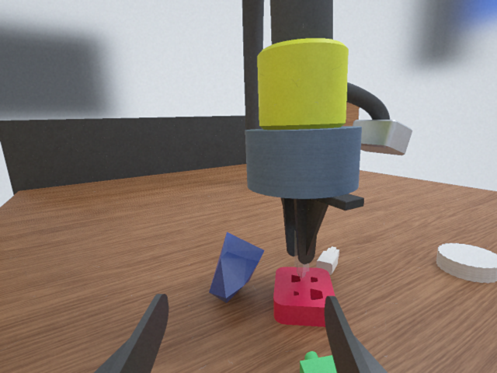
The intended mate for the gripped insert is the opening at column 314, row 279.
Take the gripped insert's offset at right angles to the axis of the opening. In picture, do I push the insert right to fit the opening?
Yes
